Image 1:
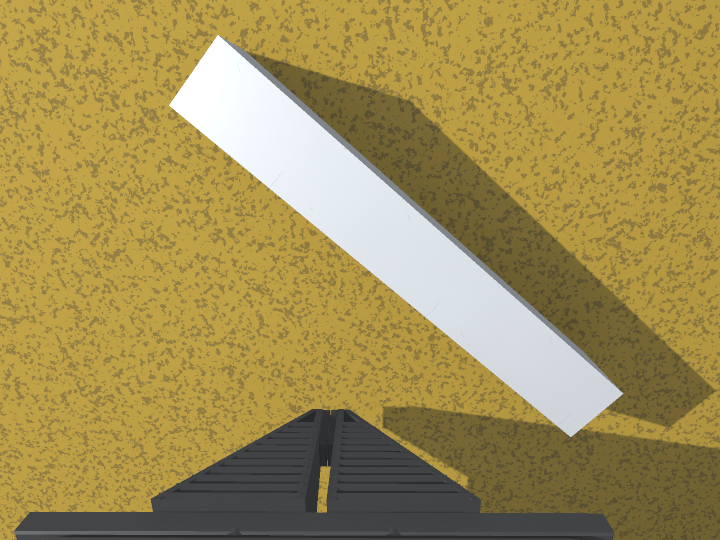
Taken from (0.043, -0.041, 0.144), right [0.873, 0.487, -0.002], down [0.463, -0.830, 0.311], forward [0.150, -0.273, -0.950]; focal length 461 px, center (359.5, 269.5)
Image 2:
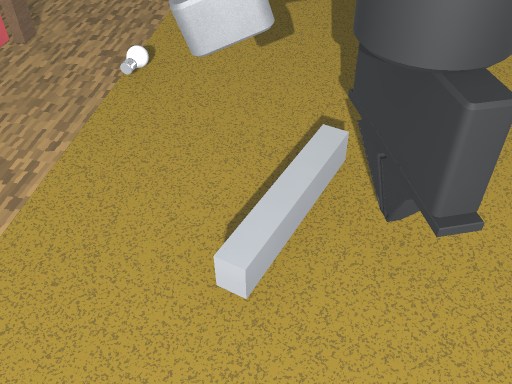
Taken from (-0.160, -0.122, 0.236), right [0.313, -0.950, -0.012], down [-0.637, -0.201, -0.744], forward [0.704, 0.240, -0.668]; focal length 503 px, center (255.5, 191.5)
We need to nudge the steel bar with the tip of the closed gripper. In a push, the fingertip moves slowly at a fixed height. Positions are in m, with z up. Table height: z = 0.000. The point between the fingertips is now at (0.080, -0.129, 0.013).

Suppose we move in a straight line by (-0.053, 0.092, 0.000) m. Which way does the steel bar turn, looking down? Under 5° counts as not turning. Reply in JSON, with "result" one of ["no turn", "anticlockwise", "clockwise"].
{"result": "clockwise"}
